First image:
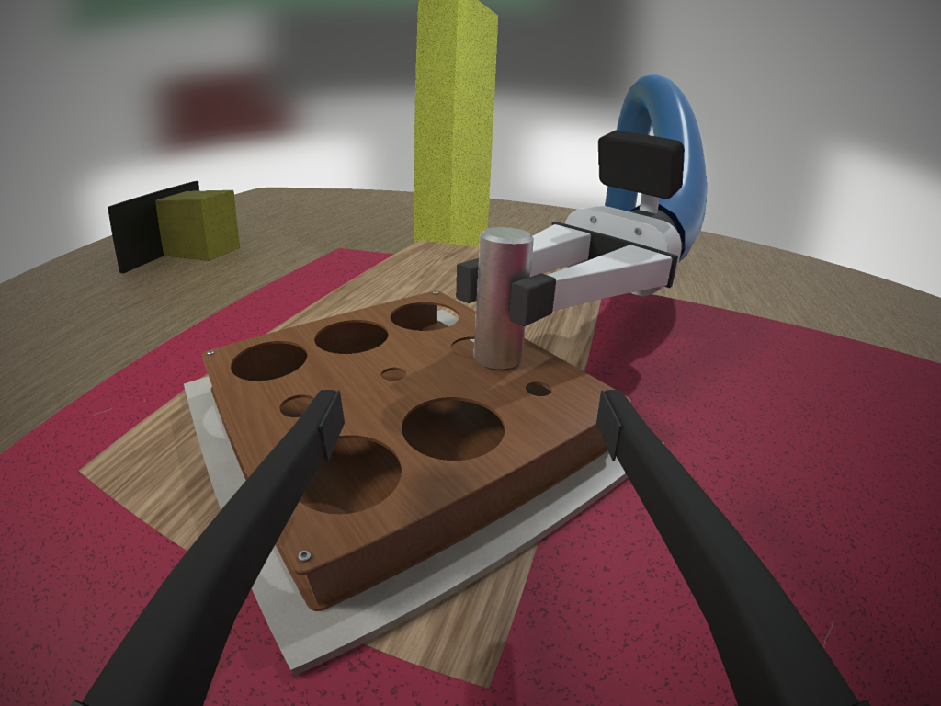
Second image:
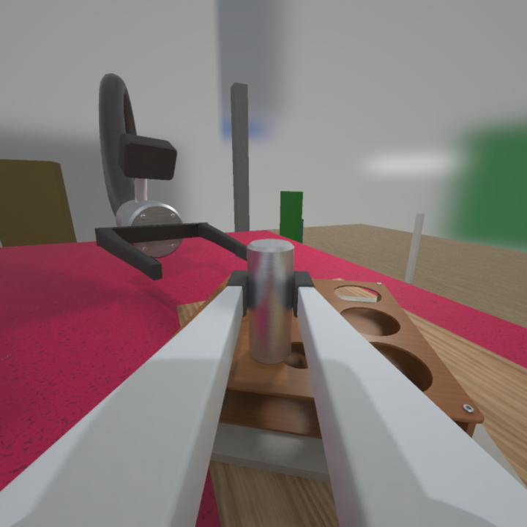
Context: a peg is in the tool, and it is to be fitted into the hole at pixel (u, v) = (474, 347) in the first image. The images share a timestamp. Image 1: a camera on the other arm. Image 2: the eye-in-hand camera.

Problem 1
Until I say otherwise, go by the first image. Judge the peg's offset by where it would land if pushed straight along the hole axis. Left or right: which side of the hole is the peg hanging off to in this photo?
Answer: right

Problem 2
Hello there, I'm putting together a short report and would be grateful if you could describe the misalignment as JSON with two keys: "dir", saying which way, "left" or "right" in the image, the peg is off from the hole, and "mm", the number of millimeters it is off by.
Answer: {"dir": "right", "mm": 12.9}

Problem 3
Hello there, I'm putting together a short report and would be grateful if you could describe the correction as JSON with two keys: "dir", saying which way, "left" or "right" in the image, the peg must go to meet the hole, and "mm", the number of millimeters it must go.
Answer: {"dir": "left", "mm": 12.9}

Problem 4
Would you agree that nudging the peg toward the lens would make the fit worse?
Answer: Yes

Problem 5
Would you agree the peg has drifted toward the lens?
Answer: Yes

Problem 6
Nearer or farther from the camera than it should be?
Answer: nearer
